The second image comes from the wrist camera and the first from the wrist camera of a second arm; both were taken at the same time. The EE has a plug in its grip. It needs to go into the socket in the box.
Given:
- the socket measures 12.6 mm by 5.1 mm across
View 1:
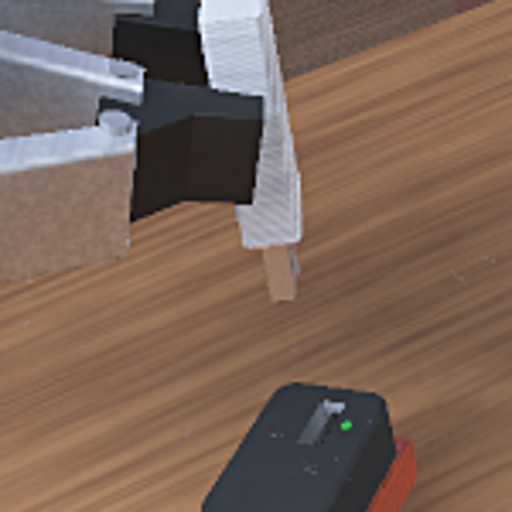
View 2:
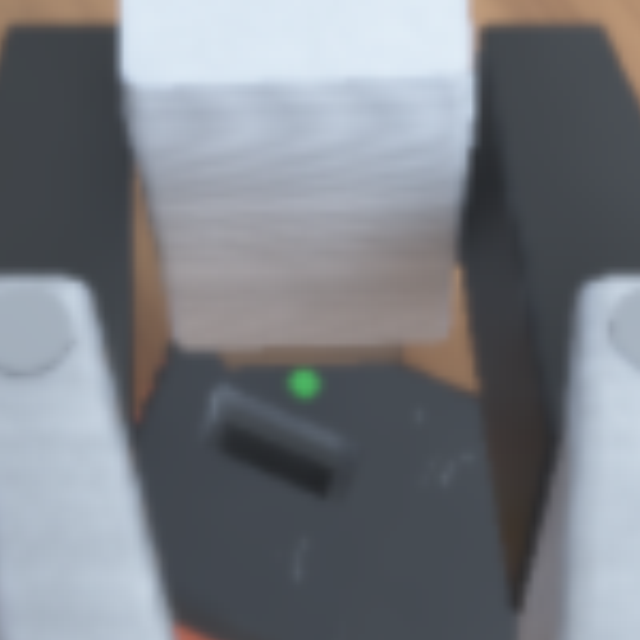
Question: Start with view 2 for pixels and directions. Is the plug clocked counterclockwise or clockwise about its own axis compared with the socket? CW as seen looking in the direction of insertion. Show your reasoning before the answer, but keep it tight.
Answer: Across its tip, its midline runs from (222, 335) to (401, 330)
Matched to the socket, that would run from (229, 299) to (395, 366)
So it's rolled about 24° counterclockwise
Answer: Counterclockwise

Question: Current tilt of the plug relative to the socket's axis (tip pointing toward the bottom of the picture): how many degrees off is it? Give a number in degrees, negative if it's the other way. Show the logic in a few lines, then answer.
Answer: Tip at (311, 332)
30 mm back along its center line: (301, 160)
If it were straight, that would be at (353, 181)
The difference has a component of 22.4 px toward the top of the picture
At about 17.16 px/mm, that's 22.4 / 17.16 = 1.3 mm
Its back end leans asin(1.3 / 30) = 2° that way, so its tip points toward the bottom of the picture
Answer: 2
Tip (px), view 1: (285, 284)
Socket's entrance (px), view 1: (321, 423)
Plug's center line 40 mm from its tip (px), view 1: (244, 68)
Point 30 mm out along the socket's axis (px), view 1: (289, 296)
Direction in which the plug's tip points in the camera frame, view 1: [0.08, 0.76, 0.64]
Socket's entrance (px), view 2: (279, 444)
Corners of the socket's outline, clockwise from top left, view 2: (219, 384), (364, 447), (341, 507), (195, 441)
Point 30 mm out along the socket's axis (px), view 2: (308, 341)
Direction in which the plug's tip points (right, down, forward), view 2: [0.09, 0.53, 0.84]
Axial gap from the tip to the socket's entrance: 32.7 mm
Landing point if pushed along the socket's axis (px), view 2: (280, 446)
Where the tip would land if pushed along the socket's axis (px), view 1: (320, 423)

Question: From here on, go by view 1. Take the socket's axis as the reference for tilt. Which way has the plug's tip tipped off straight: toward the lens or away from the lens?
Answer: Toward the lens, by 5°.
